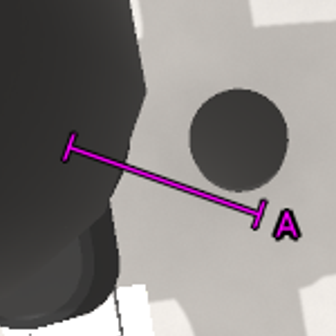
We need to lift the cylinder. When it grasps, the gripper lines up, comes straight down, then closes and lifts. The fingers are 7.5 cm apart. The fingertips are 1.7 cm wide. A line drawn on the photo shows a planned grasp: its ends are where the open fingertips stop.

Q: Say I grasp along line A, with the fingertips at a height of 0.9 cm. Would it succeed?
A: No.
